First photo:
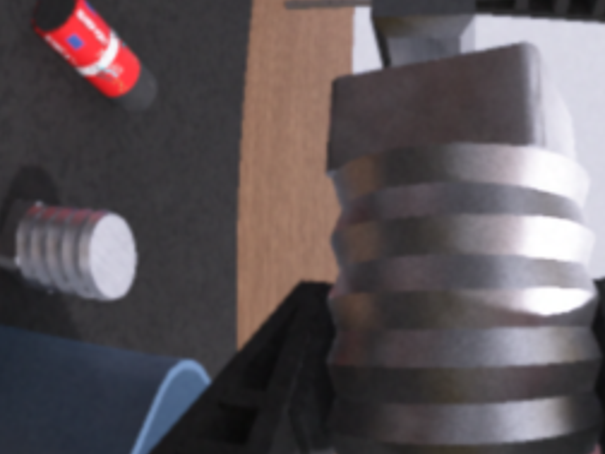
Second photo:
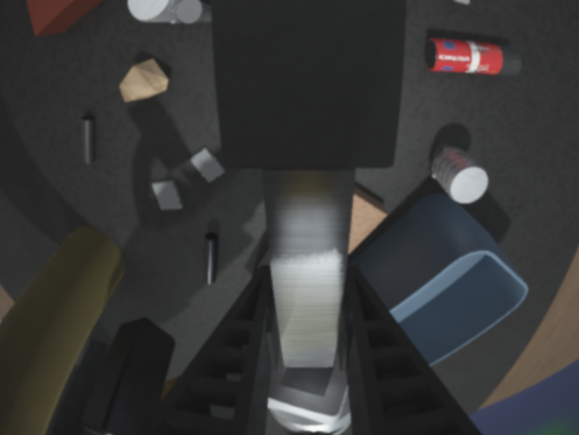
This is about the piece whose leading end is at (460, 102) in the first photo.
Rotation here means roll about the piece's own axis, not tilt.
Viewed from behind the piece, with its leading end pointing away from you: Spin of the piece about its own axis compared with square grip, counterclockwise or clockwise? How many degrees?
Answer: 18.4° counterclockwise
